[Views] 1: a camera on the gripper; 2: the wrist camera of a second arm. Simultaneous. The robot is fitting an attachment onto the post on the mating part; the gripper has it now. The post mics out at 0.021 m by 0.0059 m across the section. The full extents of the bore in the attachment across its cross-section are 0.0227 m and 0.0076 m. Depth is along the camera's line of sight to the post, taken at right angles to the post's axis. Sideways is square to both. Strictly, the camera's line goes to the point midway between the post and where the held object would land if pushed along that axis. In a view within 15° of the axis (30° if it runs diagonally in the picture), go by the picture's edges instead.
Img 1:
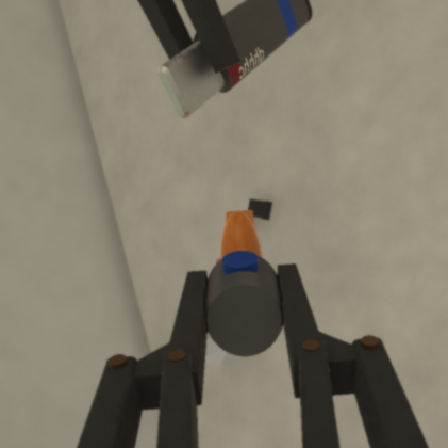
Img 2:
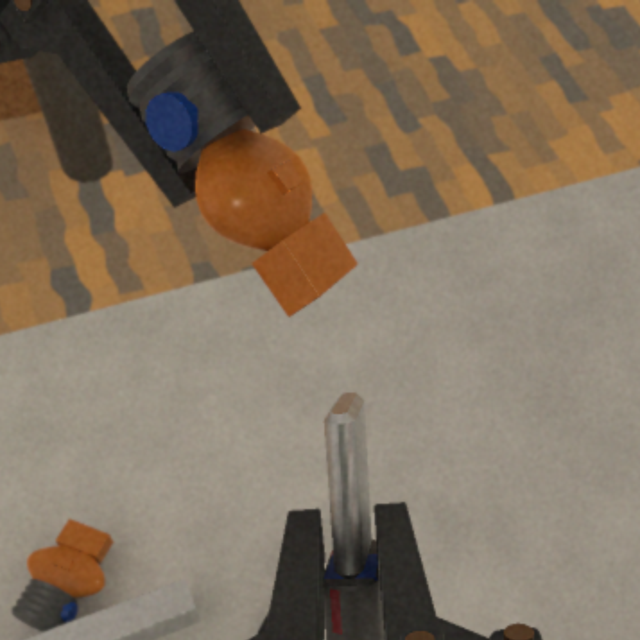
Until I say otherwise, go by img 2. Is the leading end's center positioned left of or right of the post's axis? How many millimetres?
left, 3 mm
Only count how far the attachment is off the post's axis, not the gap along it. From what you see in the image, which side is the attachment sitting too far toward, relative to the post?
The left
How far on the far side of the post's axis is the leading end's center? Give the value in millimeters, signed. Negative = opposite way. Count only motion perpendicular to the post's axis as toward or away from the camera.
60
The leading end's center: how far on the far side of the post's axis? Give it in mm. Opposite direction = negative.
60
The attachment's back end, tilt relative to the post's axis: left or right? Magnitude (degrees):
left, 31.2°
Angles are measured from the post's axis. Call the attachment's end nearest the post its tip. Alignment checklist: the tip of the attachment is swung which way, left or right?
right
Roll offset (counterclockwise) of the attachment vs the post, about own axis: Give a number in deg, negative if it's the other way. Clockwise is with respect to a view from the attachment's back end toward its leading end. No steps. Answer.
-19.1
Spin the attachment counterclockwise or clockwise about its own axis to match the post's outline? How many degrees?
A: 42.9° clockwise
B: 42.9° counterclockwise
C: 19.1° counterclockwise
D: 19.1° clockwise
C
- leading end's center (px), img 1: (241, 240)
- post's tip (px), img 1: (171, 94)
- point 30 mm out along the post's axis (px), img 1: (125, 129)
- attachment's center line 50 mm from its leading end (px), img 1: (243, 304)
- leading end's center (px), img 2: (324, 290)
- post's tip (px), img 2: (344, 402)
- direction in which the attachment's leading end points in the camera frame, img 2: [0.55, 0.77, 0.31]
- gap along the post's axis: 15 mm
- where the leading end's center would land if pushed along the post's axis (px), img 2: (328, 351)
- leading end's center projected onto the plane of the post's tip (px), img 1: (257, 219)
